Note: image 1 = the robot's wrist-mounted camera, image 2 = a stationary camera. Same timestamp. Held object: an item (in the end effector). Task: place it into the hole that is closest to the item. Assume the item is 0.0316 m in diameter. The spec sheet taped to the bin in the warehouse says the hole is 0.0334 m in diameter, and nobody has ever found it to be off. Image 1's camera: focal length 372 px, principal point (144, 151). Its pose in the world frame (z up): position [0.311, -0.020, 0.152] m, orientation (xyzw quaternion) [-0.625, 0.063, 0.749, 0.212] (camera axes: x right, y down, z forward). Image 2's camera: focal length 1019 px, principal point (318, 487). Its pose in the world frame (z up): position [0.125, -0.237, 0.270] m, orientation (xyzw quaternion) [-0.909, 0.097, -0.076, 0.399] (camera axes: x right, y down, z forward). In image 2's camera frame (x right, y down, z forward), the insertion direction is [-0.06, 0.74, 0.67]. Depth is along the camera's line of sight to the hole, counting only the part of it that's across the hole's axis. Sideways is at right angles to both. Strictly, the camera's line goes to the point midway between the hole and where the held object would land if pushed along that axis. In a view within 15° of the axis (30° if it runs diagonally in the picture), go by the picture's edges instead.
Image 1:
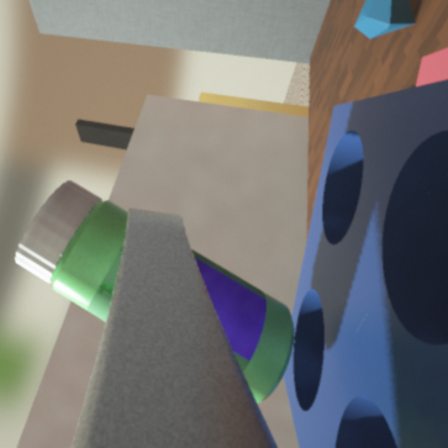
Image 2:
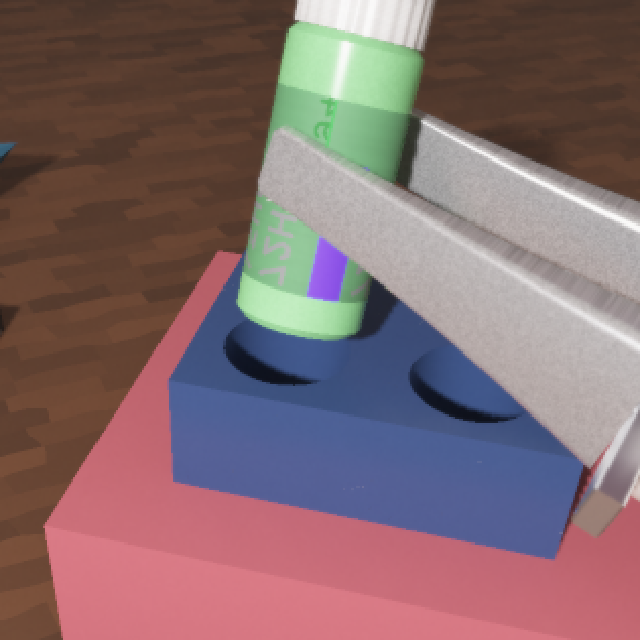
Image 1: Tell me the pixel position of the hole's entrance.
(307, 346)

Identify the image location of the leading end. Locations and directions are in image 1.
(267, 355)

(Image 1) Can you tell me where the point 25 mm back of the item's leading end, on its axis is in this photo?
(194, 311)

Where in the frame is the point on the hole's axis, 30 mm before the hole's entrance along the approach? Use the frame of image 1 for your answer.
(207, 320)

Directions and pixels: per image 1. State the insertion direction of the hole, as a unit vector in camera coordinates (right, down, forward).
[0.96, 0.17, -0.21]

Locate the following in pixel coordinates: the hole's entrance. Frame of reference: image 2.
(287, 347)

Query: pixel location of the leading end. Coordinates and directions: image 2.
(297, 322)

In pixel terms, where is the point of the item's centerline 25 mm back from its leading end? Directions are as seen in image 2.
(318, 222)

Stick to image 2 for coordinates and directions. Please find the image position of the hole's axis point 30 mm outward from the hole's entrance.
(292, 244)

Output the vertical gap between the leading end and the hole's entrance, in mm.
11.2

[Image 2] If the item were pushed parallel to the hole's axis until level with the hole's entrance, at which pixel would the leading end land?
(295, 358)

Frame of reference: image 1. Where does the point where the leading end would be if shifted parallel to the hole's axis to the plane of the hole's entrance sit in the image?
(306, 366)

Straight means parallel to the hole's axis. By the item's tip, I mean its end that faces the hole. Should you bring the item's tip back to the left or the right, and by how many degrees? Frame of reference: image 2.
The right, 9°

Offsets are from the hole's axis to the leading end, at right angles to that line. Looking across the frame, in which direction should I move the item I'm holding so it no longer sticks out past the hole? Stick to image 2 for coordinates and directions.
To the left.

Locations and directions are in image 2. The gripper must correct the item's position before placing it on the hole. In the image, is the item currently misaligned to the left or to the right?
To the right

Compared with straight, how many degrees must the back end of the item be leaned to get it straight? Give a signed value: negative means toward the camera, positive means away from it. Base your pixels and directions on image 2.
-19°

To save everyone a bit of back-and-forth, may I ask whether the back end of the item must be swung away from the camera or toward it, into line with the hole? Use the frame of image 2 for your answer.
Toward

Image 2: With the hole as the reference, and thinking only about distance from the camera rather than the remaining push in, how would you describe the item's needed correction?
Further from the camera

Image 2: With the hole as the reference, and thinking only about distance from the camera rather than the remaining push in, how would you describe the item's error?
Closer to the camera than the target

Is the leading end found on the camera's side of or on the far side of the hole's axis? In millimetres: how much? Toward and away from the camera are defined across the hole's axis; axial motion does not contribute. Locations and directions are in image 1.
0.6 mm to the camera's side

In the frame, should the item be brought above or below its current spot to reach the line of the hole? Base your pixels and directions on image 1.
Above

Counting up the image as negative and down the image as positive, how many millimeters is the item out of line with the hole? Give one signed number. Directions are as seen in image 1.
+5.3 mm
